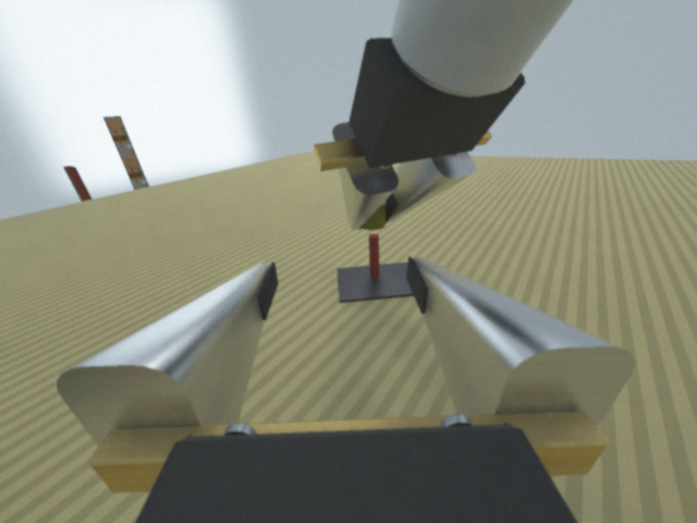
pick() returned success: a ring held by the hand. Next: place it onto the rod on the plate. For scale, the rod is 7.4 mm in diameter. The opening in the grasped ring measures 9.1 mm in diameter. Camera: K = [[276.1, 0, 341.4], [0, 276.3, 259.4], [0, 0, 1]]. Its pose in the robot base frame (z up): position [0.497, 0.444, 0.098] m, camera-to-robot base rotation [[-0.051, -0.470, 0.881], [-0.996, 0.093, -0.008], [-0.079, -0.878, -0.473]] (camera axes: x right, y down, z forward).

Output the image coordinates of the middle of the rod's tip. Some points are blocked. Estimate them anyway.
(373, 235)
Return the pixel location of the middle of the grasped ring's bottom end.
(372, 225)
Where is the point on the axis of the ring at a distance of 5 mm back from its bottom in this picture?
(372, 218)
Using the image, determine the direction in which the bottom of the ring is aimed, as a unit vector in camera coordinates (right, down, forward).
[0.05, 0.89, 0.46]
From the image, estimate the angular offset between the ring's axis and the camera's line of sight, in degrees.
69
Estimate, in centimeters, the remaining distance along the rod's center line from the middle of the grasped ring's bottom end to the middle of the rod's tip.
0.95 cm
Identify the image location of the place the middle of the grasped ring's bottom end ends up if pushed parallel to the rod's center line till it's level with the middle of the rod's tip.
(372, 238)
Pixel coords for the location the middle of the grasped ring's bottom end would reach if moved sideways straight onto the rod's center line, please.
(373, 222)
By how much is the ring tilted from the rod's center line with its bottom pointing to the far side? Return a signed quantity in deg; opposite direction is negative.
-1
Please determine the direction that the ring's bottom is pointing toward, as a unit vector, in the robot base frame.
[-0.01, 0.03, -1.00]
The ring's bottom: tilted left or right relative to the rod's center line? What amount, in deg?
2° left
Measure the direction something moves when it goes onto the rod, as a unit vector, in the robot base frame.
[0.00, 0.00, -1.00]
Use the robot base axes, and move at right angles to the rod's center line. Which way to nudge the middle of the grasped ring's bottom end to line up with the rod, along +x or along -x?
+x
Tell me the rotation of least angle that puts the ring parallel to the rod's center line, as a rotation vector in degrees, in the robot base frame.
[-2, -1, 0]
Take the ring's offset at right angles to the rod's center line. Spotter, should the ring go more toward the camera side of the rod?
No
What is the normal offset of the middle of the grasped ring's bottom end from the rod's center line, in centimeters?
0.55
